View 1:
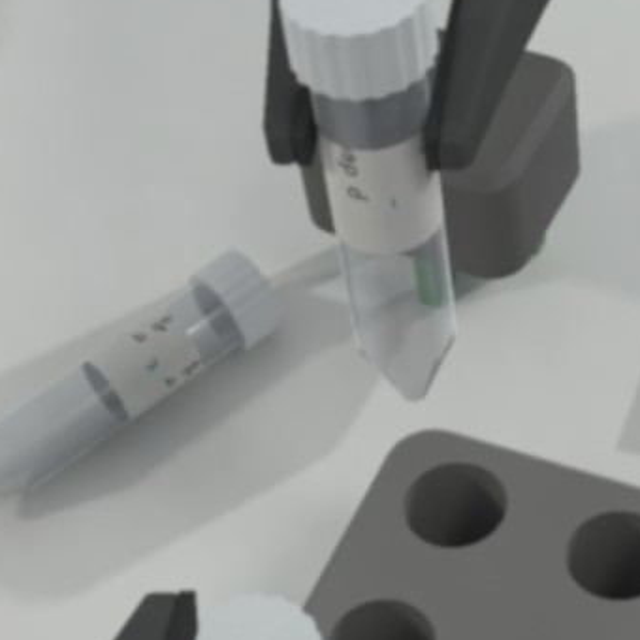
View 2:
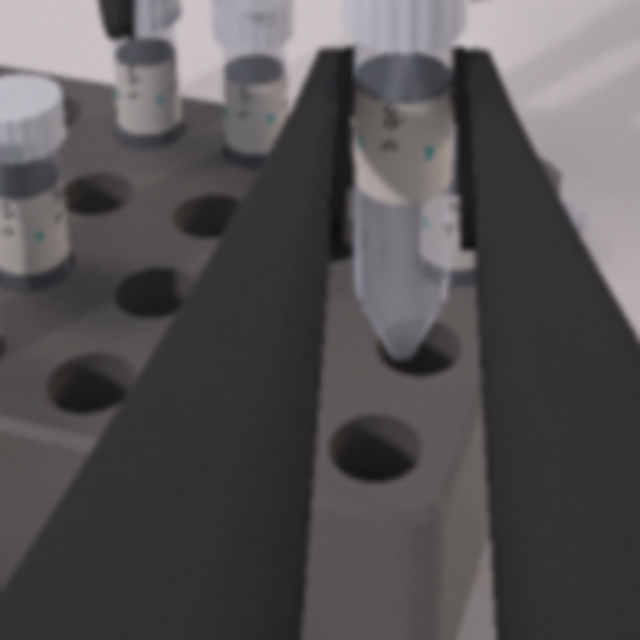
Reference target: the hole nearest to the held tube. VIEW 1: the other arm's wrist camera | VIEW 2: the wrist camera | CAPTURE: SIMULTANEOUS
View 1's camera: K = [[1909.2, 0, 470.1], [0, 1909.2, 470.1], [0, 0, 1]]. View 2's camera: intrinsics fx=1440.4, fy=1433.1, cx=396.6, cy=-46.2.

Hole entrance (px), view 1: [455, 504]
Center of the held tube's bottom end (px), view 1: [414, 392]
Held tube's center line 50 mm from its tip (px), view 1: [373, 115]
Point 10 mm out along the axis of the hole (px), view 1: [448, 464]
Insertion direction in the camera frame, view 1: [0.08, 0.59, 0.80]
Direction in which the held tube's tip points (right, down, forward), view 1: [0.07, 0.62, 0.78]
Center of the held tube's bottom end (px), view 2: [401, 351]
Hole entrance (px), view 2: [375, 447]
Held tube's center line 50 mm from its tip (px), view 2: [403, 80]
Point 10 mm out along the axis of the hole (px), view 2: [375, 400]
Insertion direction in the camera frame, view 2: [-0.01, 0.91, 0.42]
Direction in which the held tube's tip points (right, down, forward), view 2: [-0.01, 0.89, 0.46]
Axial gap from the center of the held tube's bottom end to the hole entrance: 22.5 mm
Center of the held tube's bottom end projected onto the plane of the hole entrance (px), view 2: [399, 461]
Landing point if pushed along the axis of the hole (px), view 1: [430, 487]
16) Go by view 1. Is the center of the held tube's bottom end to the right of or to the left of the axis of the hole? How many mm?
Left, 3.1 mm
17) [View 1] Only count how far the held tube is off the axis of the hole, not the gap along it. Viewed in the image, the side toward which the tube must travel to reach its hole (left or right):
Right
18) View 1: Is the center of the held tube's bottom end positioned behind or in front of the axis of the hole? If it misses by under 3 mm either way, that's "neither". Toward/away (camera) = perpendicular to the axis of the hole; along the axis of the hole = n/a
Behind
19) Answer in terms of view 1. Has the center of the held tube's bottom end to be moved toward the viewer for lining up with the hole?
Yes
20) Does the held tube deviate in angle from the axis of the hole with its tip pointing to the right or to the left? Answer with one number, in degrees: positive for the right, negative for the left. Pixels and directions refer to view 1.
-0.8
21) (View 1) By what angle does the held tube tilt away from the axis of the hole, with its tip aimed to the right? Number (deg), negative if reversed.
-0.8
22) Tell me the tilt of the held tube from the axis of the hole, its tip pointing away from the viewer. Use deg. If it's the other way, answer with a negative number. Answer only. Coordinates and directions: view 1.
-2.3
